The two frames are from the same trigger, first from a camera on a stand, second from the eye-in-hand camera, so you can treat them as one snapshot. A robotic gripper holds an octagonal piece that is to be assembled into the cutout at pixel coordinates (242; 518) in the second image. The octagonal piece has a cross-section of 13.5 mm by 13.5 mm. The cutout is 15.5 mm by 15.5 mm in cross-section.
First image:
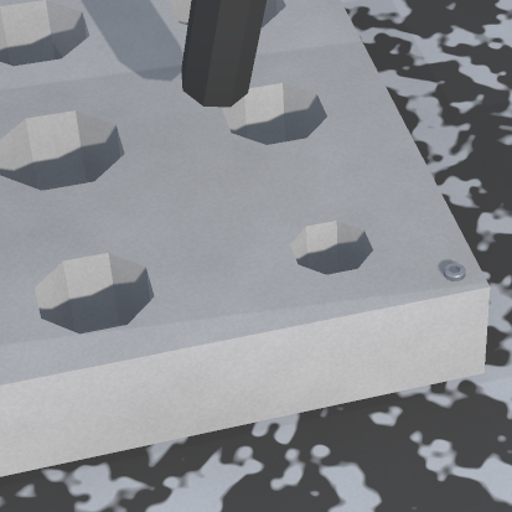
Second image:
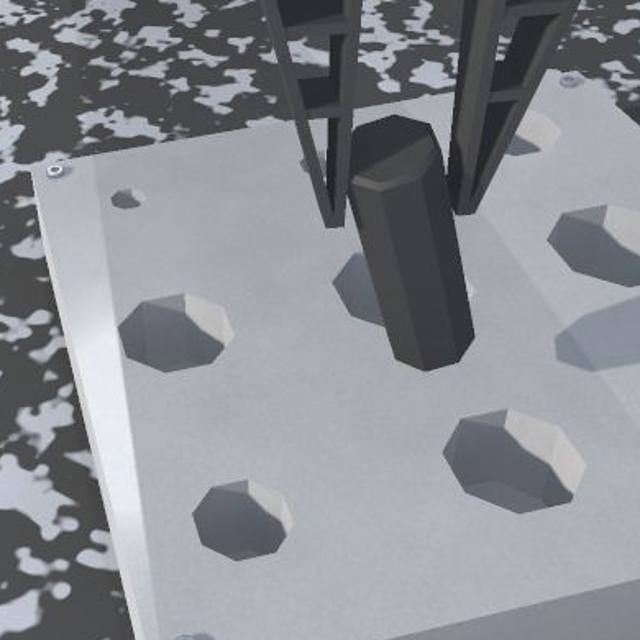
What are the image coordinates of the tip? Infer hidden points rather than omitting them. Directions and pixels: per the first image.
(214, 83)

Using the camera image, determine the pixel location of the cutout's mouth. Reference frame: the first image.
(331, 247)

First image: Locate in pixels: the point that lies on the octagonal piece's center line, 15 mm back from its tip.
(222, 35)

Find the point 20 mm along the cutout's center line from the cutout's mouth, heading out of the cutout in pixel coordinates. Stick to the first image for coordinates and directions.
(329, 168)

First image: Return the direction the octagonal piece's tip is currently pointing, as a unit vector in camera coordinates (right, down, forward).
[-0.22, 0.53, 0.82]

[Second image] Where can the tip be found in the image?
(431, 338)

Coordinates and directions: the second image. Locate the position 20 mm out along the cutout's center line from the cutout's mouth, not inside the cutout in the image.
(240, 435)

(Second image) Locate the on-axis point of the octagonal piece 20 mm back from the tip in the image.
(413, 264)

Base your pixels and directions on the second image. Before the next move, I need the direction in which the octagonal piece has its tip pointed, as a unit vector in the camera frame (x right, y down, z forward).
[0.32, 0.61, 0.72]

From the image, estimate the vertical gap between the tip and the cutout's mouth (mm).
17.4

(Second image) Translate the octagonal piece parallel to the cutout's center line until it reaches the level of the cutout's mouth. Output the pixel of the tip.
(421, 410)

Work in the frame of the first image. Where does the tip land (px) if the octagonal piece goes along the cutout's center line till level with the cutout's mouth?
(219, 151)

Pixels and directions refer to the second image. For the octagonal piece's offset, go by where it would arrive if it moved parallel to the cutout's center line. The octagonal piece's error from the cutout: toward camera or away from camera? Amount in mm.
Away from camera, 27.9 mm.

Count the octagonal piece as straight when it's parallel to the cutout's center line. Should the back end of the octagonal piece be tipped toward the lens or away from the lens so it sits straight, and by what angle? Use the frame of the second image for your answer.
Away from the lens, 13.0°

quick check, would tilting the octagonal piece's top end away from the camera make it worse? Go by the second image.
no

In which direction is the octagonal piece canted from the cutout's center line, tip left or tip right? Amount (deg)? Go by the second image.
12.9° right

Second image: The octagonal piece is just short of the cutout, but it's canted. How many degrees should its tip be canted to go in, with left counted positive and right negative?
+12.9°
